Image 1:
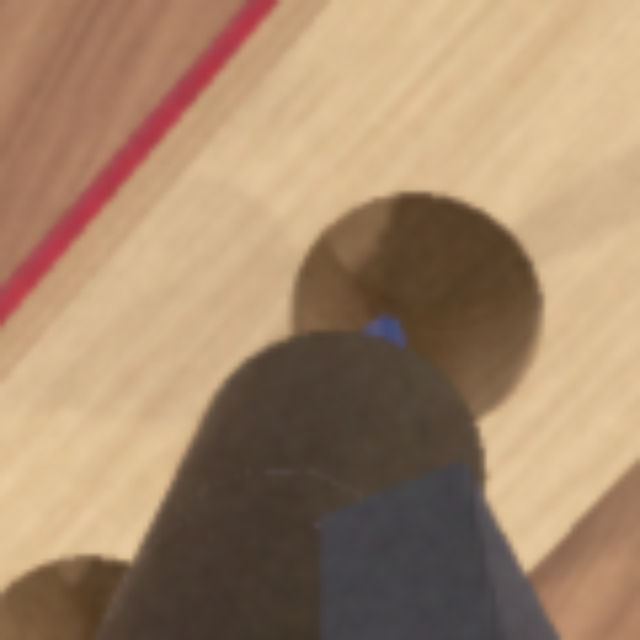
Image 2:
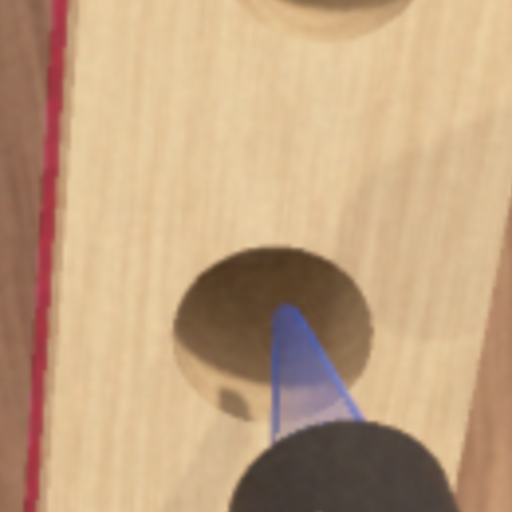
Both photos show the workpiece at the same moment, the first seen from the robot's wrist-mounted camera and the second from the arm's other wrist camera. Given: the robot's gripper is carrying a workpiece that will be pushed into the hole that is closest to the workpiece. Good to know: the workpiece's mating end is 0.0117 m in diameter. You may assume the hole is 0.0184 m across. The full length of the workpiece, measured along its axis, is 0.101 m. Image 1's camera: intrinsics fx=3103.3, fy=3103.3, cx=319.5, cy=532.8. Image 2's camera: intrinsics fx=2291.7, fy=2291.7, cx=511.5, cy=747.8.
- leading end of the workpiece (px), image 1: [385, 332]
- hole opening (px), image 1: [416, 315]
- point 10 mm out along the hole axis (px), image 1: [411, 359]
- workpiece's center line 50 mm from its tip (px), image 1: [307, 567]
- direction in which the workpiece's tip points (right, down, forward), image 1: [0.11, -0.33, 0.94]
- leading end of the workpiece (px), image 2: [286, 315]
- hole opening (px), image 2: [273, 336]
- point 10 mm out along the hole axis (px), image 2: [281, 393]
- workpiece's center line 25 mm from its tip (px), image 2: [327, 467]
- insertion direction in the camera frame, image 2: [-0.15, -0.64, 0.76]
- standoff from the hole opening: 0 mm
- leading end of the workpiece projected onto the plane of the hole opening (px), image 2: [286, 314]
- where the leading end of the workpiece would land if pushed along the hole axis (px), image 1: [385, 331]
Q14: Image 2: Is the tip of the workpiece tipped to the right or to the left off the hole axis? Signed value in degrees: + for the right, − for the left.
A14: -3.4
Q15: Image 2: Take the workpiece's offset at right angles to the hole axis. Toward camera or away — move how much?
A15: 2 mm away from the camera.
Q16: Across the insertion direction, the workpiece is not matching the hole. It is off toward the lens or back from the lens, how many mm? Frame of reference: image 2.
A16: Toward the lens, 2 mm.
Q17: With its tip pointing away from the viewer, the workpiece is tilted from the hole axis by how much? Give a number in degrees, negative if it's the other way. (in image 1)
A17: 2.2
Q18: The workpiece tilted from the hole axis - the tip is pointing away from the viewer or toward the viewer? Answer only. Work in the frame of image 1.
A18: away
